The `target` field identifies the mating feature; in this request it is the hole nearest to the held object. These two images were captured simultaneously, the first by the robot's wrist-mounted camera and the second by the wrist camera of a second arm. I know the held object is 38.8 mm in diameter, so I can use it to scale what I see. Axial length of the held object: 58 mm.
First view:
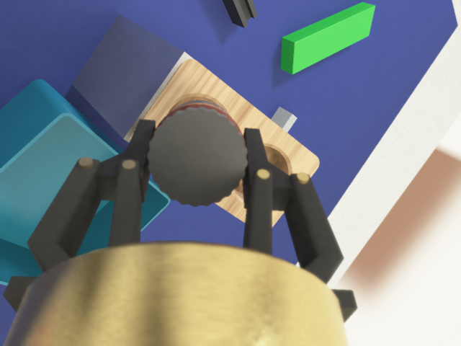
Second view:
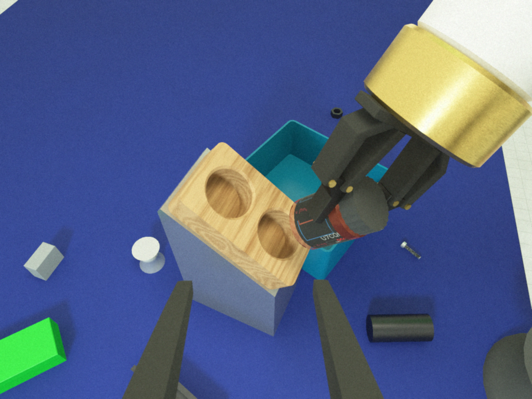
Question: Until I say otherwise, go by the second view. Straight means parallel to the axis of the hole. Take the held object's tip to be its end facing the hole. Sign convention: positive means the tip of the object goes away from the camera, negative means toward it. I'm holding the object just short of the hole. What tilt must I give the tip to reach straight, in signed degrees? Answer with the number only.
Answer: 7
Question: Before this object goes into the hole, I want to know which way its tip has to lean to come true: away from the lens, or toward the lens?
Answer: Away from the lens
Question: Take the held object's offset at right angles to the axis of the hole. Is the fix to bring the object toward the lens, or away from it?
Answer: Toward the lens, 1.7 mm.
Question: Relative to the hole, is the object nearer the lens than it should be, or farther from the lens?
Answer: Farther
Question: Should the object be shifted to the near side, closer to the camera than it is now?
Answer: Yes
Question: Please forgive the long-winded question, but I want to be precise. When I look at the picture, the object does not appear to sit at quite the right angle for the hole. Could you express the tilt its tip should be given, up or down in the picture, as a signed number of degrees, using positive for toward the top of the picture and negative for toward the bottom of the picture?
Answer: -2°
